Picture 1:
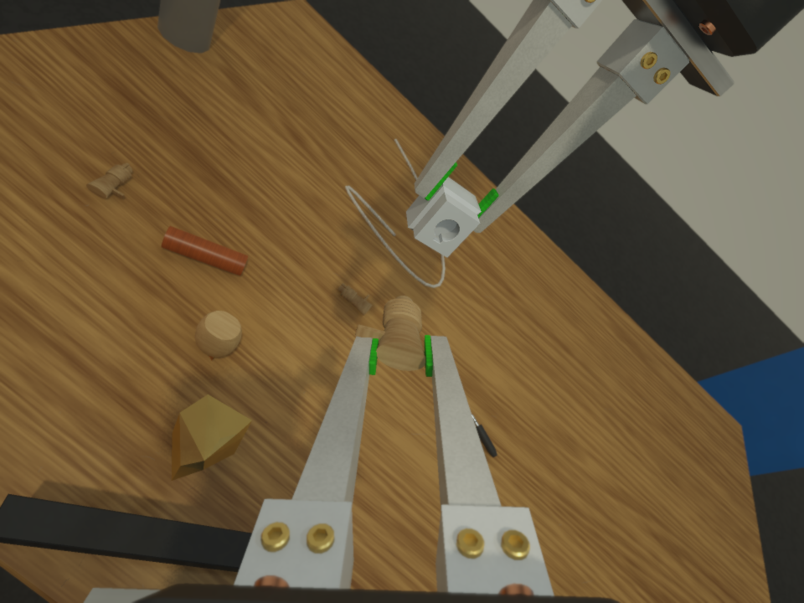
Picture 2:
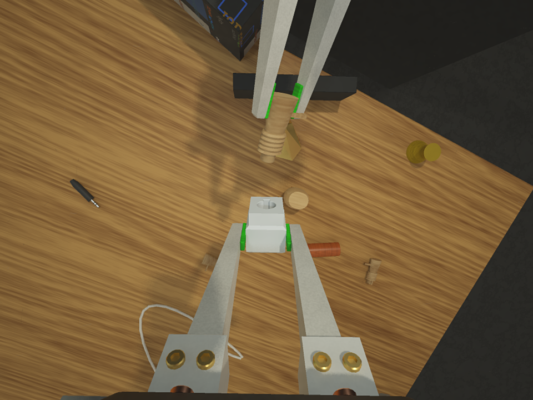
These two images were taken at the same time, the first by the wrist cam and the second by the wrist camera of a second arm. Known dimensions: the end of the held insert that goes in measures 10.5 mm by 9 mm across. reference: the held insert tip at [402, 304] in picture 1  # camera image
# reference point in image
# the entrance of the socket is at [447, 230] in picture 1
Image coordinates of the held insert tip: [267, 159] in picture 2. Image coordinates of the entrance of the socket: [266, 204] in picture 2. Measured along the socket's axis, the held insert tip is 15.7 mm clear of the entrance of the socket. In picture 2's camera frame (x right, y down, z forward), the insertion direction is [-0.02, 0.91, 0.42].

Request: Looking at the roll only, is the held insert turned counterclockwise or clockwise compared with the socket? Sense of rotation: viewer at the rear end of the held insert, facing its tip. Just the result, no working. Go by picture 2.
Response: Counterclockwise

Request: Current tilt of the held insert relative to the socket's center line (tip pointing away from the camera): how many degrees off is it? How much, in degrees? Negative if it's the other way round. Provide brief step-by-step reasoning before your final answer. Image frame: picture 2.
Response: If it were straight, the held insert would be seen about 74° from end-on
It's seen about 64° from end-on
Its rear end leans 74 - 64 = 10° towards the camera, so its tip points away from the camera
So: 10

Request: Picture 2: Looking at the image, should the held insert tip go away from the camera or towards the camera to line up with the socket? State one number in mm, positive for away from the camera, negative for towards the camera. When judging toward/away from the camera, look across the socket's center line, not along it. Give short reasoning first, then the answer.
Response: Picture 2: tip at [267, 159], socket at [266, 204]
Picture 1: tip at [402, 304], socket at [447, 230]
Let g be the gap along the axis, d the offset away from picture 2's camera, and s the offset to the right in picture 2
s ≈ 0.0 mm
In picture 2 it looks 28.1 mm out along the axis: 0.9 g + 0.43 d = 28.1
In picture 1 it looks -25.5 mm across the axis (right is positive): -0.79 d - 0.61 s = -25.5
Solving: g = 15.8 mm, d = 32.3 mm
So: -32.3
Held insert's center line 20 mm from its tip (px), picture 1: [402, 328]
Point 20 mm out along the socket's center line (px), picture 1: [454, 259]
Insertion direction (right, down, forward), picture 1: [-0.06, -0.67, 0.74]
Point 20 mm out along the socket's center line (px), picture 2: [267, 169]
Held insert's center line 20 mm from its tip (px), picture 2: [275, 129]
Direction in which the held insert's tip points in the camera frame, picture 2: [-0.23, 0.80, 0.56]
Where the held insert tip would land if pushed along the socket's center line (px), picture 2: [266, 183]
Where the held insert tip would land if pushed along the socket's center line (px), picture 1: [400, 281]

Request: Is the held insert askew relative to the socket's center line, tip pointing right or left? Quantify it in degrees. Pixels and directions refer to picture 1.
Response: 1° right

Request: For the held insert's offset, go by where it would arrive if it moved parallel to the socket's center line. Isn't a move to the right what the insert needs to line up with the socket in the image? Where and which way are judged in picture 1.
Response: Yes

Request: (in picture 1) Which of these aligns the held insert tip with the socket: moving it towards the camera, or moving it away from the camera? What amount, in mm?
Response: 22.7 mm towards

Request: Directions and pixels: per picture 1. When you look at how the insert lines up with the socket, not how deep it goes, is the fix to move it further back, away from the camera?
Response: No
